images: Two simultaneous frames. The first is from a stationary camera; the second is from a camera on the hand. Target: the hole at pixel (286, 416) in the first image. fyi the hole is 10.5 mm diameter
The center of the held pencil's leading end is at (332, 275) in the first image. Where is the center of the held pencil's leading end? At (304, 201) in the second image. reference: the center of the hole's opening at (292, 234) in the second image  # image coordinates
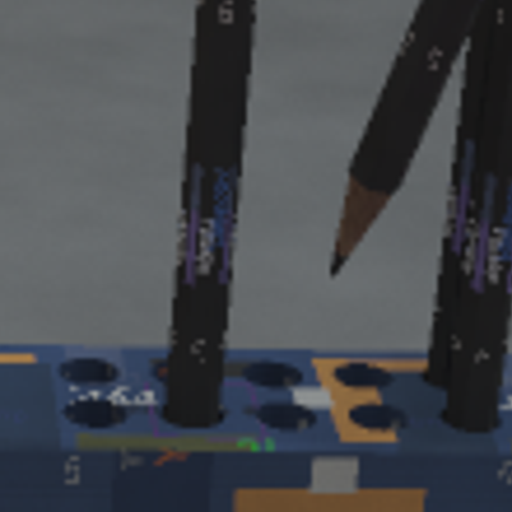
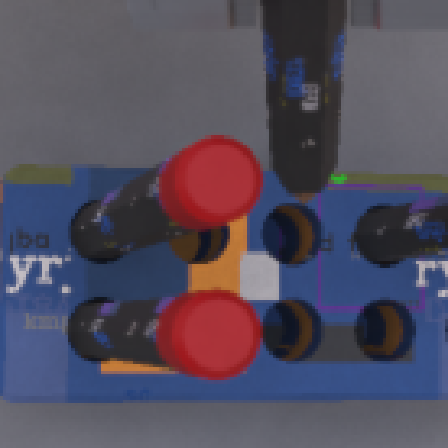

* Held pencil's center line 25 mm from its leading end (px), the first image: (388, 146)
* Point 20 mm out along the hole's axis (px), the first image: (297, 305)
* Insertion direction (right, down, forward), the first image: [-0.10, 0.92, 0.39]
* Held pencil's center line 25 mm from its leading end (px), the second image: (304, 154)
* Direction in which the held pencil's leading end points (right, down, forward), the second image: [0.00, 0.35, 0.94]
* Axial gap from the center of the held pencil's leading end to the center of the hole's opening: 2.7 cm
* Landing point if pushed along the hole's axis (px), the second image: (266, 212)
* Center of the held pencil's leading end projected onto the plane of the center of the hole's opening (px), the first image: (316, 425)
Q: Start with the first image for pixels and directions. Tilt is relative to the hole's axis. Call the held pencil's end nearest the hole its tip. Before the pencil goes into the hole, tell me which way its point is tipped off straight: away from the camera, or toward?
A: Away
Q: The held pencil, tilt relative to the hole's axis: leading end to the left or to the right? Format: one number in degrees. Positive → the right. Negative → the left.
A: -15
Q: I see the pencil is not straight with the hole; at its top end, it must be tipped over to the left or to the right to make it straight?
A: It must be tipped to the left.
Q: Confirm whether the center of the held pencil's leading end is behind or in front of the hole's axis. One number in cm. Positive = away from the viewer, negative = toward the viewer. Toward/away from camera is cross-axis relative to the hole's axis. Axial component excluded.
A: -0.2
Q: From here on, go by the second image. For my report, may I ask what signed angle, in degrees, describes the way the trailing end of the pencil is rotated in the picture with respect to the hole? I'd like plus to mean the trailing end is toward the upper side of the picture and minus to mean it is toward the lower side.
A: +11°
